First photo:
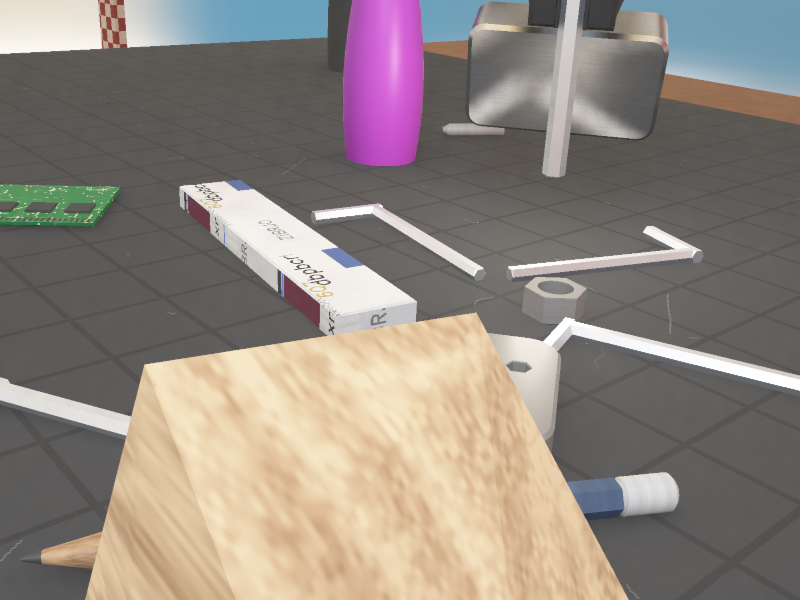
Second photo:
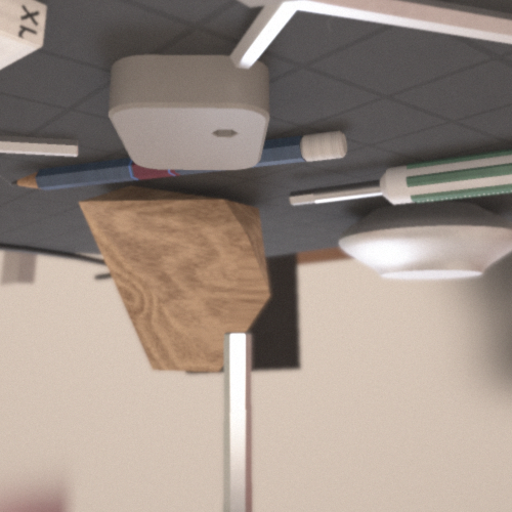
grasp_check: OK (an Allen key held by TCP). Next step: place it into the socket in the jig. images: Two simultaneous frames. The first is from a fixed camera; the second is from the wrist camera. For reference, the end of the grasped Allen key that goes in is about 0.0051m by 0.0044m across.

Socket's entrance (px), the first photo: [518, 366]
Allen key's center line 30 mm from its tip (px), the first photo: [569, 36]
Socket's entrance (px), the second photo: [224, 133]
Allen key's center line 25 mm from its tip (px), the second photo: [237, 480]
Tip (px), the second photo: [237, 332]
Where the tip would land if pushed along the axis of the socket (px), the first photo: [533, 348]
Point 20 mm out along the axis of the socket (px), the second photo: [224, 220]
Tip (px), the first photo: [553, 175]
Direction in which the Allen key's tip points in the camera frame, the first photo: [-0.05, 0.92, 0.39]
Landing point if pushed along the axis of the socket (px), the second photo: [237, 117]
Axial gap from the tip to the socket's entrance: 43 mm
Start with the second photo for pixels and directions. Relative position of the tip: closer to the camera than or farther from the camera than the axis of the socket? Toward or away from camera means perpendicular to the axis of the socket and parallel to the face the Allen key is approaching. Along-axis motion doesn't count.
Closer
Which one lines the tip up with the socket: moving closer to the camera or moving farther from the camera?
Farther
